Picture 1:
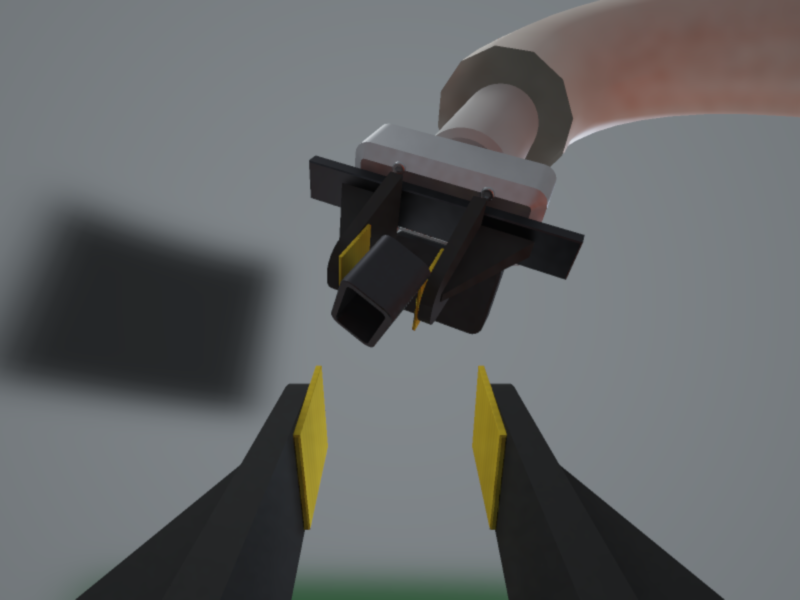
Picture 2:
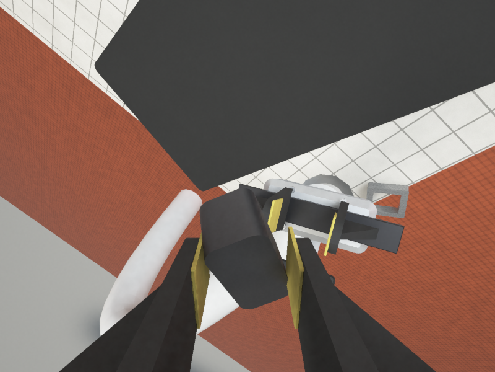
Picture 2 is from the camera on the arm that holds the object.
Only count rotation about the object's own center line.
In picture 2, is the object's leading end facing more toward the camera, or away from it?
away
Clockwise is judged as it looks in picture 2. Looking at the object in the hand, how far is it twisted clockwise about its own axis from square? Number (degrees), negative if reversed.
-19
